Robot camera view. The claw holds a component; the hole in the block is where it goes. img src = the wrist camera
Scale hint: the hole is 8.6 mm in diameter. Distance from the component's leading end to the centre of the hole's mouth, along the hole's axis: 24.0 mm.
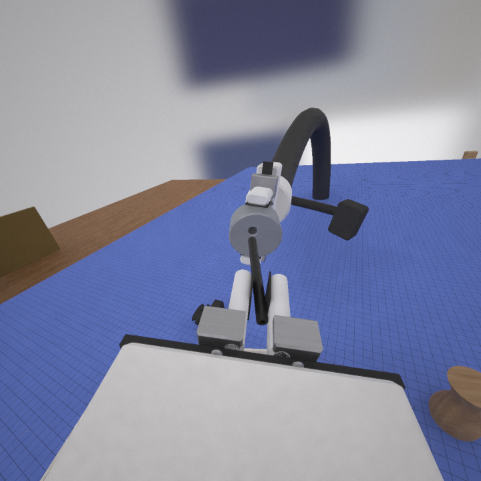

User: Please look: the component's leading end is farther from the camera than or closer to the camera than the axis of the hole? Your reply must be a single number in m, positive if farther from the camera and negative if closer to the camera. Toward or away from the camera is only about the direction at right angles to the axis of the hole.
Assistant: -0.0067
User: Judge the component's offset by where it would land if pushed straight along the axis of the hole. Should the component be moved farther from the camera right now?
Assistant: Yes
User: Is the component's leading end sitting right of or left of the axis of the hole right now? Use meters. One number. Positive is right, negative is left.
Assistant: -0.0009
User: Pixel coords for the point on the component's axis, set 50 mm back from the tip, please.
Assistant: (258, 287)
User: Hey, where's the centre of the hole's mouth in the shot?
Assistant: (252, 231)
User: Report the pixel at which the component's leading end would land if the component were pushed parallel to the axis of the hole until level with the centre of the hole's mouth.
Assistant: (251, 225)
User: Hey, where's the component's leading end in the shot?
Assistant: (252, 240)
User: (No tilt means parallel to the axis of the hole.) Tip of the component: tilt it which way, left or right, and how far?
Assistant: 3° to the right
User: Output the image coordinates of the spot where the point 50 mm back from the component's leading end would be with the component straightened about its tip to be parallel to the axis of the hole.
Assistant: (253, 285)
